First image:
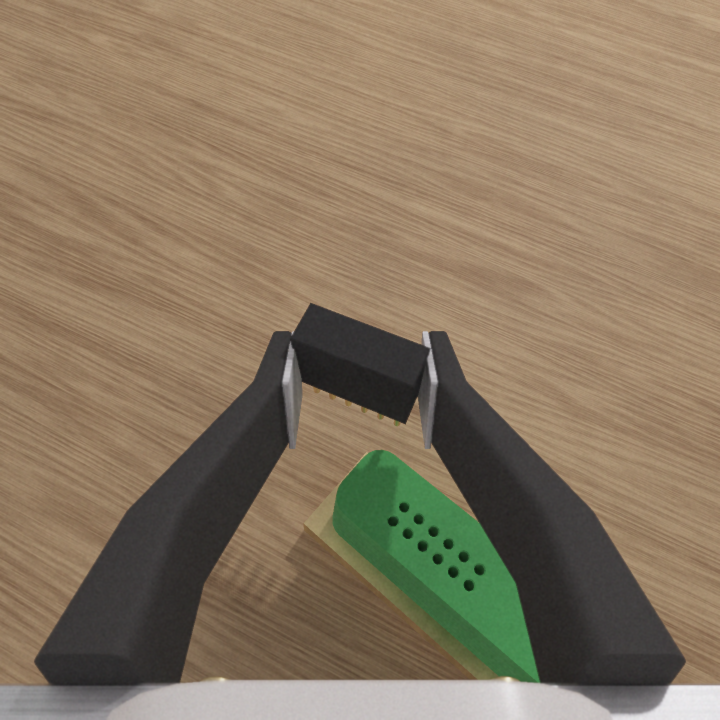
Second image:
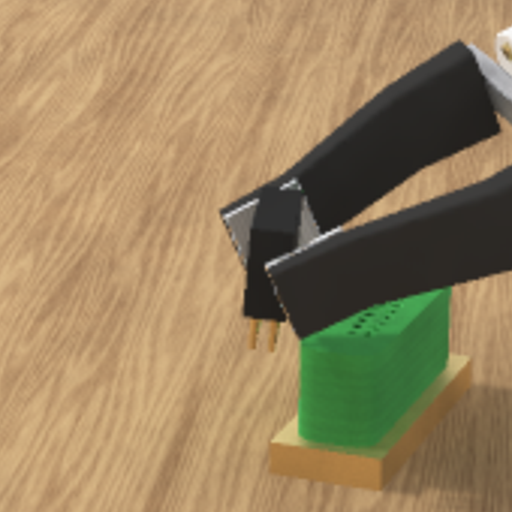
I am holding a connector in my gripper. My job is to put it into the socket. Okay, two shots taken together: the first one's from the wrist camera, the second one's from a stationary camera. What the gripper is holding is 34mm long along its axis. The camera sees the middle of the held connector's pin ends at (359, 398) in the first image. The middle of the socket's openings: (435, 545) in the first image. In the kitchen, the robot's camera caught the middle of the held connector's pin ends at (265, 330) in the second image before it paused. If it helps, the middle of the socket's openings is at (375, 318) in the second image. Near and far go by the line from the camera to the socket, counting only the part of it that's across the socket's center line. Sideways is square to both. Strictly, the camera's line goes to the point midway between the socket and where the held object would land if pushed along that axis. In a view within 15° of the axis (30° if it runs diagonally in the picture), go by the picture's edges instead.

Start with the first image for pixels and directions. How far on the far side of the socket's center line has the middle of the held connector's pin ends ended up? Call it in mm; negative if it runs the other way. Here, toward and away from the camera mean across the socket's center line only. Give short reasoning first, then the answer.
The first image: leading end at (359, 398), socket at (435, 545)
The second image: leading end at (265, 330), socket at (375, 318)
Let g be the gap along the axis, d the offset away from the first image's camera, and s the offset to the right in the first image
s ≈ -35.8 mm
In the first image it looks 11.8 mm out along the axis: 0.29 g + 0.88 d + 0.39 s = 11.8
In the second image it looks -4.2 mm out along the axis: 0.94 g + 0.02 d + 0.33 s = -4.2
Solving: g = 7.5 mm, d = 26.8 mm
=> 26.8

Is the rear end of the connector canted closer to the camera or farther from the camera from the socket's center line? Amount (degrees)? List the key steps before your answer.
Leading end at (359, 398)
30 mm back along its center line: (359, 350)
If it were straight, that would be at (370, 345)
The difference has a component of 9.0 px closer to the camera
At about 3.55 px/mm, that's 9.0 / 3.55 = 2.5 mm
Its rear end leans asin(2.5 / 30) = 5° that way, so its leading end points farther from the camera
=> closer, 5 deg

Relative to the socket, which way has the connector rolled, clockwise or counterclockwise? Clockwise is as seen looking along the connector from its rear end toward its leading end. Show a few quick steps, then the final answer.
Across its leading end, its midline runs from (320, 383) to (400, 415)
Matched to the socket, that would run from (327, 373) to (394, 425)
So it's rolled about 16° counterclockwise
=> counterclockwise

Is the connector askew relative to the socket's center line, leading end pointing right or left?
right

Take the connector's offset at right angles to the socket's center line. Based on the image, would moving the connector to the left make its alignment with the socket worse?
Yes

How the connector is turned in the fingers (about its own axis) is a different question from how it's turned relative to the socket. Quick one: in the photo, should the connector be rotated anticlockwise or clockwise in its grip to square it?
It should be rotated anticlockwise in its grip.

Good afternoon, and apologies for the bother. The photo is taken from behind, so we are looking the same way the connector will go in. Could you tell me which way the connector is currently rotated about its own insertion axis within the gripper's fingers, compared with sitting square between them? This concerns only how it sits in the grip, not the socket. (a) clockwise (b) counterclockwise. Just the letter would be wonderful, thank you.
a
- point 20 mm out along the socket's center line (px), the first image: (453, 528)
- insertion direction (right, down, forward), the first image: [-0.09, 0.50, 0.86]
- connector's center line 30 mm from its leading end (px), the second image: (276, 223)
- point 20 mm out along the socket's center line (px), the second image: (377, 249)
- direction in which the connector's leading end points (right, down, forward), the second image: [-0.13, 0.87, 0.48]
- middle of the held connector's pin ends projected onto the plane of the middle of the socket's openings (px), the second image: (265, 357)
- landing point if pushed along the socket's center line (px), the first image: (357, 409)
